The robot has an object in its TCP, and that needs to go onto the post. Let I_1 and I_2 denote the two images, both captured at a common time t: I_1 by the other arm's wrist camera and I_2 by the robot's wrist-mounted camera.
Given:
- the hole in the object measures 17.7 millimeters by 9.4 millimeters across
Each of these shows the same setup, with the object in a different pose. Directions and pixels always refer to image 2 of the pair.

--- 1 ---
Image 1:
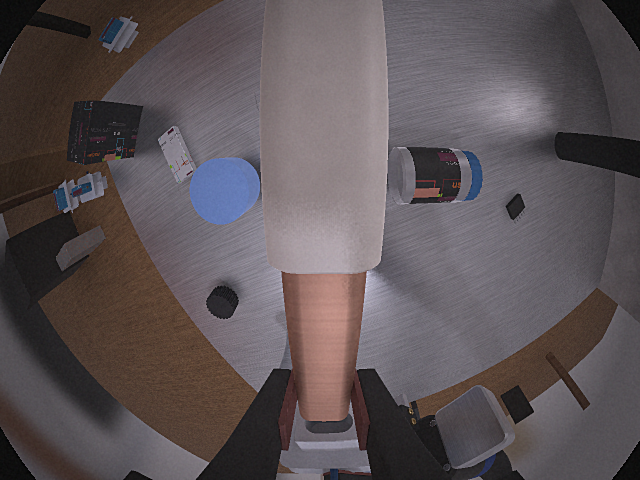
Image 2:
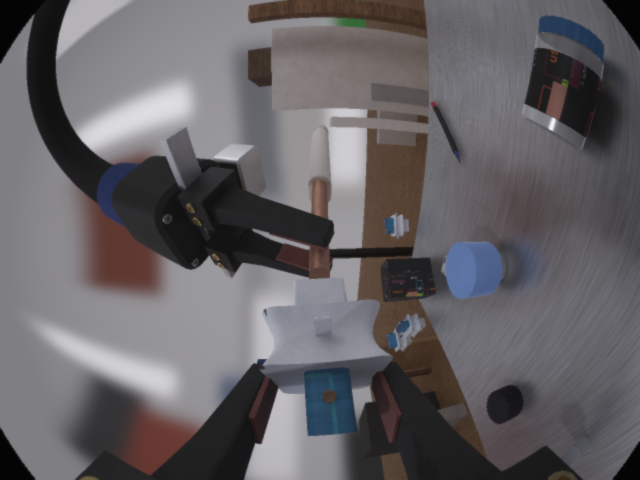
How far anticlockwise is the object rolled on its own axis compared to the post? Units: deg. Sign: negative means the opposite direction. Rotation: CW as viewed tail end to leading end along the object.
0

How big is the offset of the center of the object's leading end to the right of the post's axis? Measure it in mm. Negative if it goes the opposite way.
0

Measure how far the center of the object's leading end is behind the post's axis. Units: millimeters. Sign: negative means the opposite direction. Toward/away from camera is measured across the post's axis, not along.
-2

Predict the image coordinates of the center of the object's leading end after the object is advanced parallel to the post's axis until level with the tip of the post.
(319, 277)

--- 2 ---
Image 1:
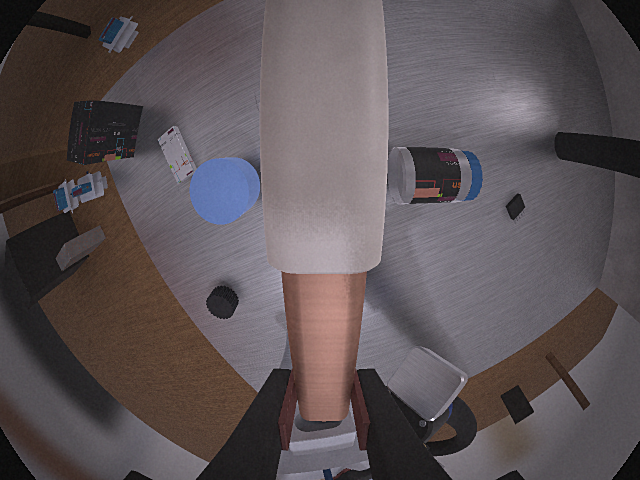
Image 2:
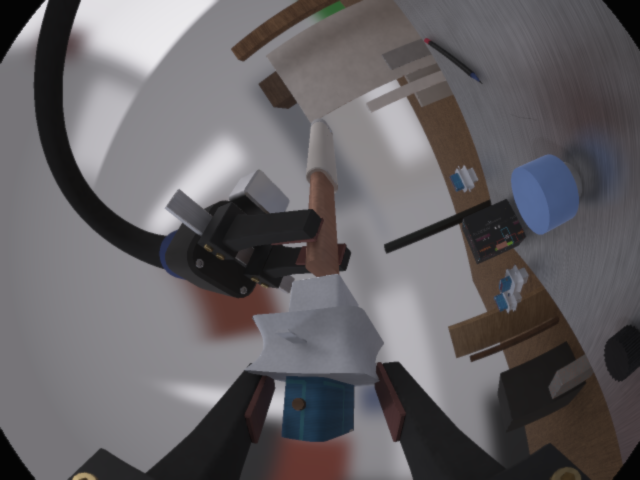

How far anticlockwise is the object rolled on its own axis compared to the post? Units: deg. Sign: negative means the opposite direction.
-11

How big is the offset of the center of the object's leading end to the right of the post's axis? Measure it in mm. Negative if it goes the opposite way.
2

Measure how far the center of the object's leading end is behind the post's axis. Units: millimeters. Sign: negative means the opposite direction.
1

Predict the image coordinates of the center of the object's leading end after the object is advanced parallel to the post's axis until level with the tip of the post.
(327, 273)

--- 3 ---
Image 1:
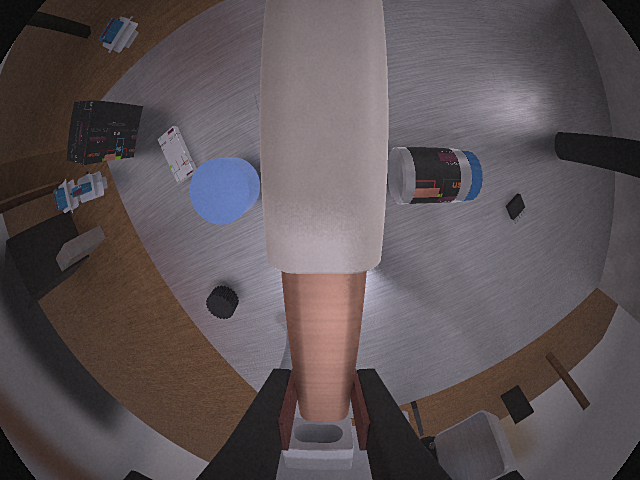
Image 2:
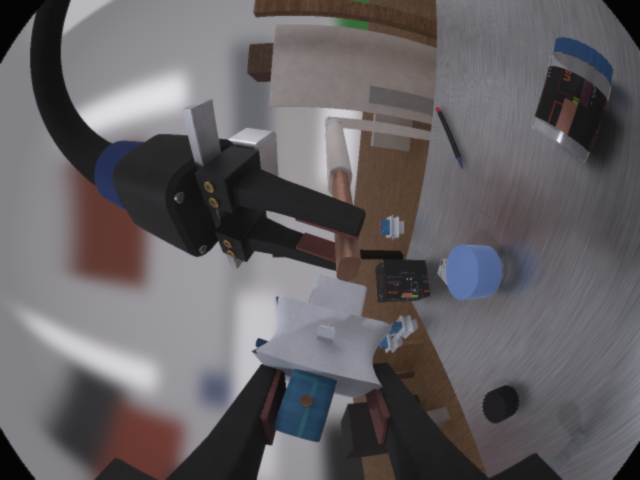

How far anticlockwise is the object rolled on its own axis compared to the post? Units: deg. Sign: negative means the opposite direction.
2

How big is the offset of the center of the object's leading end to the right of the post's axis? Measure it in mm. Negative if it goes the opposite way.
-4

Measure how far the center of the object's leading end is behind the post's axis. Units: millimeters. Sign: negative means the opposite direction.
1

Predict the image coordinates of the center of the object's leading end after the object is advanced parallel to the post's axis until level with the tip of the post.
(337, 272)

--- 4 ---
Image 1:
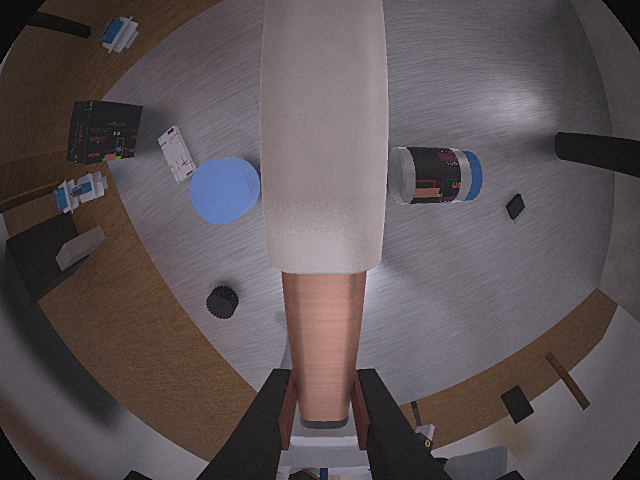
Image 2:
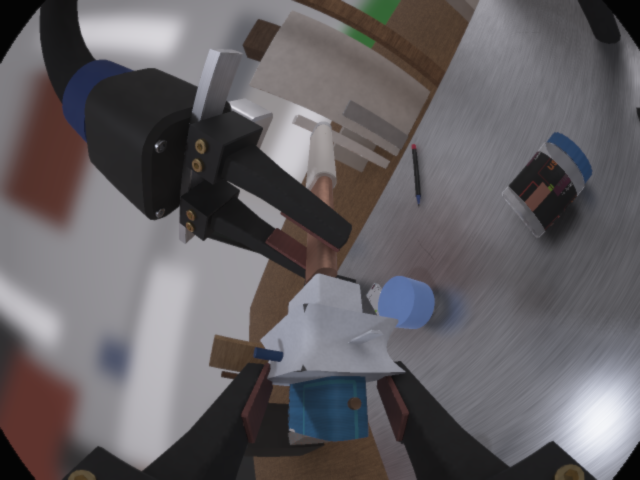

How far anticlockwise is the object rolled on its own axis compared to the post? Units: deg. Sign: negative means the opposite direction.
0

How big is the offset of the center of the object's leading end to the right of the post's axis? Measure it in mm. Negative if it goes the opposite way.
0

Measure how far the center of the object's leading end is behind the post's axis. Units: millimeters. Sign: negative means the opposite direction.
0

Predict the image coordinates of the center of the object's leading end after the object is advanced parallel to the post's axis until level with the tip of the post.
(321, 279)

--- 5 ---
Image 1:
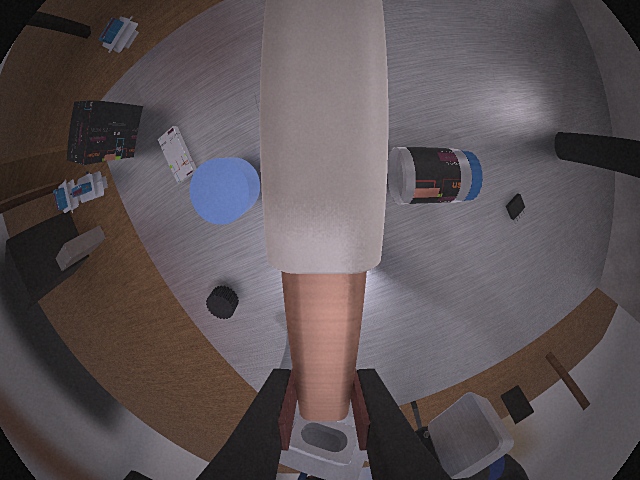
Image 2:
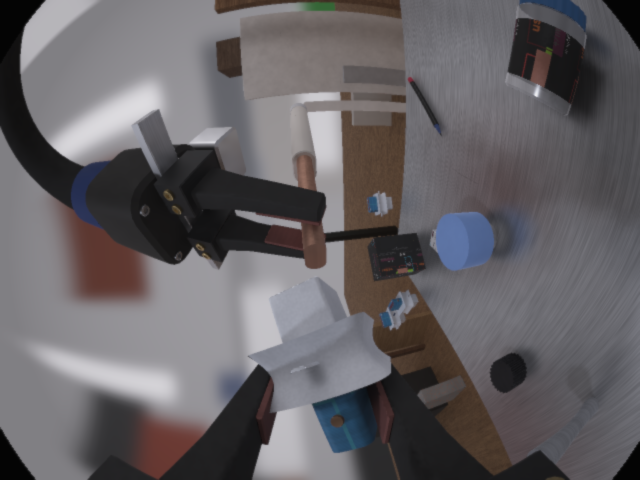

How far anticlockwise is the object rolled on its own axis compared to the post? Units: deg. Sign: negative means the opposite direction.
19

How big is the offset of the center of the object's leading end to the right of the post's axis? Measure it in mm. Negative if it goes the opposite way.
-5

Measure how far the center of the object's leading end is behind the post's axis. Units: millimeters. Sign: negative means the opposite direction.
0

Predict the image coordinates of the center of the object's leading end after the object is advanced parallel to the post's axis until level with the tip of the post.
(302, 258)

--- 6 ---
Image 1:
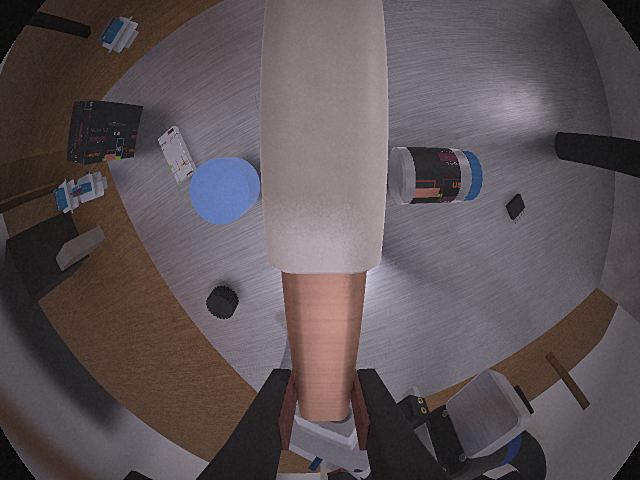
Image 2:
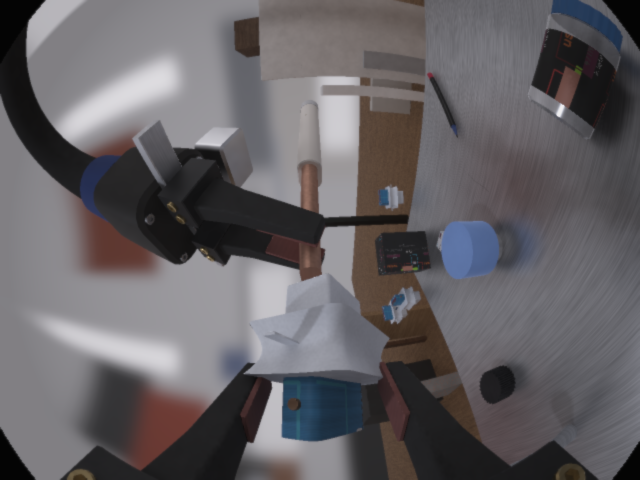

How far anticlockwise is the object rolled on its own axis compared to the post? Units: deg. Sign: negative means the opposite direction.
30

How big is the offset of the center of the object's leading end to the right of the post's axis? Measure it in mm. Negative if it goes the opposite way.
5

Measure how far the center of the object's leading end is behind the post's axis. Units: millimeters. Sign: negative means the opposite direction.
-2

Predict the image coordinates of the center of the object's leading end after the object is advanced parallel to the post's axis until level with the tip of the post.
(324, 273)
